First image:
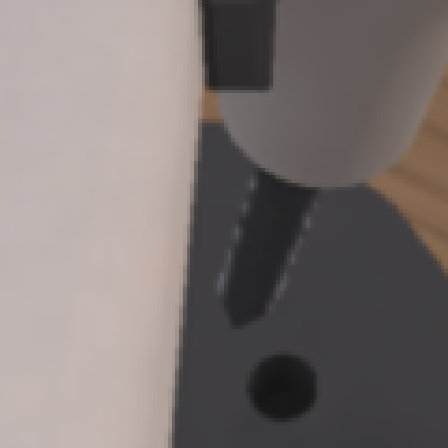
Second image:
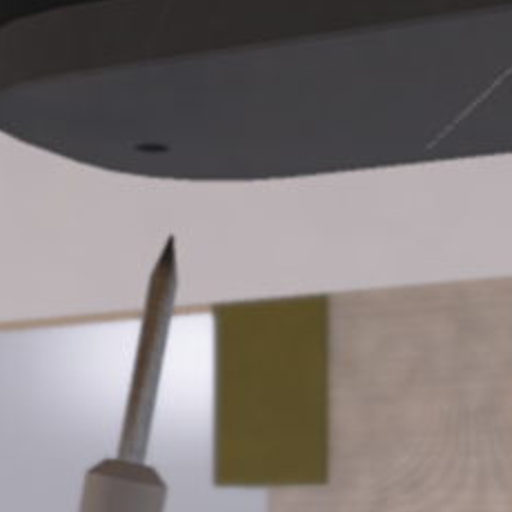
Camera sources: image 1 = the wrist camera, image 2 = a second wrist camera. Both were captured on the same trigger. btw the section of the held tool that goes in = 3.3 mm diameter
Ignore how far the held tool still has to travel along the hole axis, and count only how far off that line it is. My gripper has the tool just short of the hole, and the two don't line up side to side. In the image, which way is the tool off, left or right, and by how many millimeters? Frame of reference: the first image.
Left, 2.1 mm
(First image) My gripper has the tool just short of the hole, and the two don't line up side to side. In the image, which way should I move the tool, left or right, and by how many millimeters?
Right, 2.1 mm
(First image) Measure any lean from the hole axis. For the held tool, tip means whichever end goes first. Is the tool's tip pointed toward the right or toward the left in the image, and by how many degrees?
Toward the left, 11°
